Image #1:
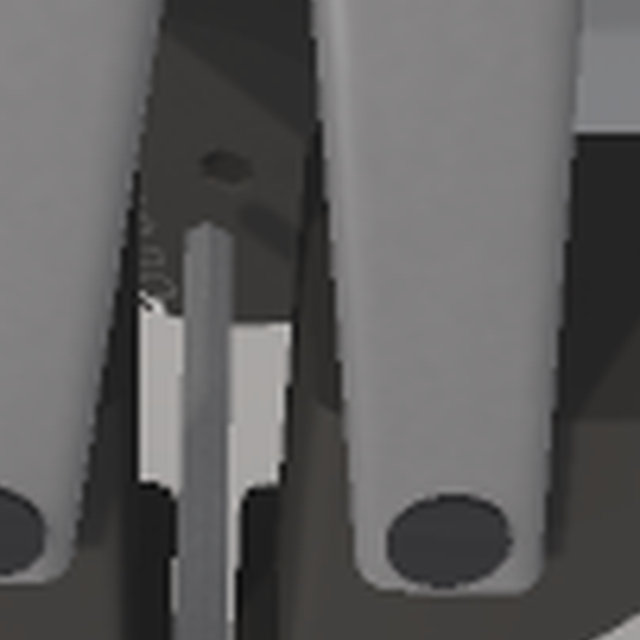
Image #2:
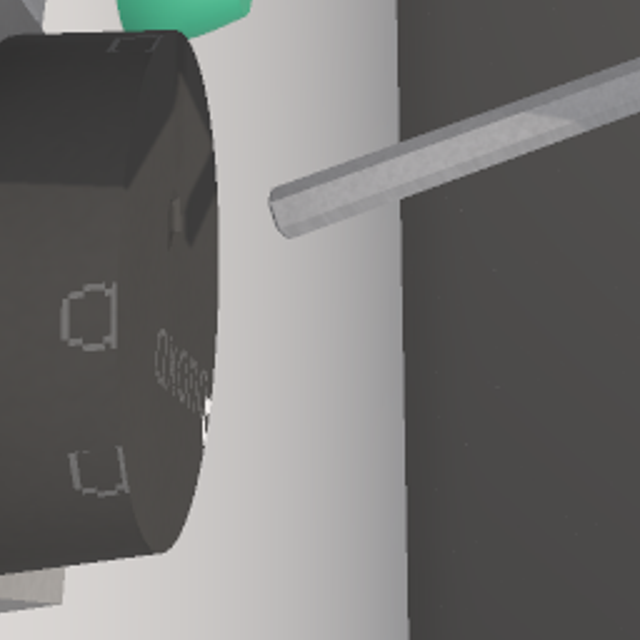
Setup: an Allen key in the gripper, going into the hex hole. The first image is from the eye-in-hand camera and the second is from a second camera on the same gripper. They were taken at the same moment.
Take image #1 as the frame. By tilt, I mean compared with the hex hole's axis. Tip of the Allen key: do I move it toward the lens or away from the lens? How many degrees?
Toward the lens, 16°

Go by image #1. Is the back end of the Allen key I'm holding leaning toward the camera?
Yes.

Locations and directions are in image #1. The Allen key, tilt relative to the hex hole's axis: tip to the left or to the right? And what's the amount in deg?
left, 9°

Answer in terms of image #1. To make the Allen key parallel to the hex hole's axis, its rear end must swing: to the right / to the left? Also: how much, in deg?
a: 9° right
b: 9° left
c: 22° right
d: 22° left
b

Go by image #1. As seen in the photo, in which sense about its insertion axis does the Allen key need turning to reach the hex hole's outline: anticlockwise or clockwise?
anticlockwise
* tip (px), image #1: [208, 241]
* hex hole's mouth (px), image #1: [226, 171]
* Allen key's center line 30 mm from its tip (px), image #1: [202, 560]
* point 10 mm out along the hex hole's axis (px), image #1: [195, 286]
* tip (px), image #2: [277, 215]
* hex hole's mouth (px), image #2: [174, 222]
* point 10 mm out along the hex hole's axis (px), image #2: [338, 211]
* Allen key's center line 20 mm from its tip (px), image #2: [568, 110]
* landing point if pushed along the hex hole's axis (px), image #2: [174, 222]
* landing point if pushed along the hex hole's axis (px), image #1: [227, 171]
